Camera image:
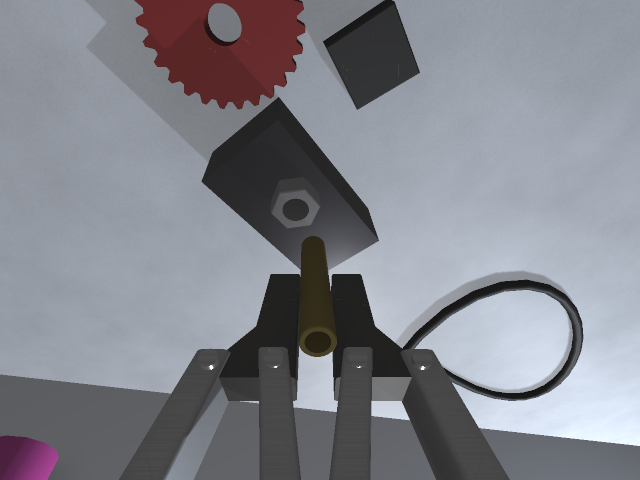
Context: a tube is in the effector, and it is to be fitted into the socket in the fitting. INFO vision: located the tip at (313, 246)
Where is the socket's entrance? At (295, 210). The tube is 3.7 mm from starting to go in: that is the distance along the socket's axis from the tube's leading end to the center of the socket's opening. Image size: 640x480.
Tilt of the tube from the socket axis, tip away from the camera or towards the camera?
away

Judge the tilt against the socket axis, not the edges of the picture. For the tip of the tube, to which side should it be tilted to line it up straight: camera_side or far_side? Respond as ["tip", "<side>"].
["tip", "camera_side"]

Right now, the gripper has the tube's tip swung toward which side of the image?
Right

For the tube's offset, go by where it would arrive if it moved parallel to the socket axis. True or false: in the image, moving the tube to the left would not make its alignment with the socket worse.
True

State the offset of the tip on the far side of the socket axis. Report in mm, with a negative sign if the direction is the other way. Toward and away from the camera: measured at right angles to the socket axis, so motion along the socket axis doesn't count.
15.5
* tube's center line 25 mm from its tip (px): (314, 277)
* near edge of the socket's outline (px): (294, 198)
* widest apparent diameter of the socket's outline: 27 px
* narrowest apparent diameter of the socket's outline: 22 px
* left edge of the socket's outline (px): (282, 211)
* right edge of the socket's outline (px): (308, 209)
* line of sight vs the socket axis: 34 degrees
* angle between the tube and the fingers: 21 degrees
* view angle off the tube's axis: 23 degrees
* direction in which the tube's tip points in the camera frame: [-0.04, -0.38, 0.93]
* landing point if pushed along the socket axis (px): (312, 241)
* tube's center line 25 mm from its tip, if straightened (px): (318, 293)
